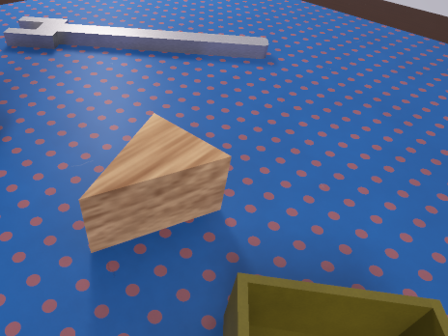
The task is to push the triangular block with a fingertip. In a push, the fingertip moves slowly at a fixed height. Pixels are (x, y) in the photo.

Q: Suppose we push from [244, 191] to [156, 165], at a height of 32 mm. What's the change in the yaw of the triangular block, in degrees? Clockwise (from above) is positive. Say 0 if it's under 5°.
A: -31
